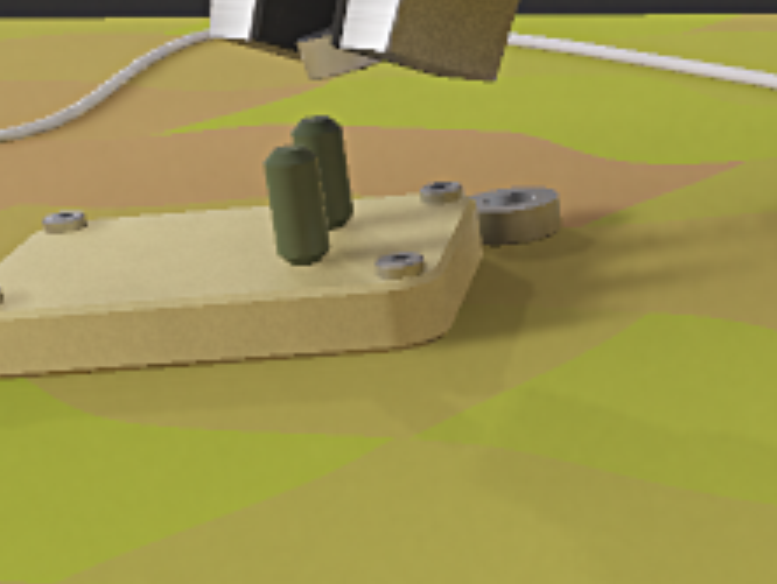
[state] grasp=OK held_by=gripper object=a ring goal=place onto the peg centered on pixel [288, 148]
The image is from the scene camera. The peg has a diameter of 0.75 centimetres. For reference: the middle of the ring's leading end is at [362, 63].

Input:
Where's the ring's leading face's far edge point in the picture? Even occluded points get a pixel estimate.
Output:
[361, 58]
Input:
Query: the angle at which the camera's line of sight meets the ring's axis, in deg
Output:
85
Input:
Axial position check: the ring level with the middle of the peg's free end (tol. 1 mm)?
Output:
No
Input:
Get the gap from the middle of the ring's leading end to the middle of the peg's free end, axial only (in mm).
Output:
9
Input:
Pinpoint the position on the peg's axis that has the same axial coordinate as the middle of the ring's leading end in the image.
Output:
[278, 83]
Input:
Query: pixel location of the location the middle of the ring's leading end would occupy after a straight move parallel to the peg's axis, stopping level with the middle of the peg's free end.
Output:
[371, 126]
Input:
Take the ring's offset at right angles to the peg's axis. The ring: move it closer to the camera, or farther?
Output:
Closer
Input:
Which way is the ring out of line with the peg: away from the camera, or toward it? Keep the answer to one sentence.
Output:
It is out of line away from the camera.
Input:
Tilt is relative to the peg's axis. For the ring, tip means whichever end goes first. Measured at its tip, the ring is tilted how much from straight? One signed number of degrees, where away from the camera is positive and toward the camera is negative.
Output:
-4°
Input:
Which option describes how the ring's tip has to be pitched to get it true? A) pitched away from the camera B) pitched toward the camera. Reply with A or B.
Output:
A
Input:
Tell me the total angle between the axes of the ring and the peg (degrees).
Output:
11
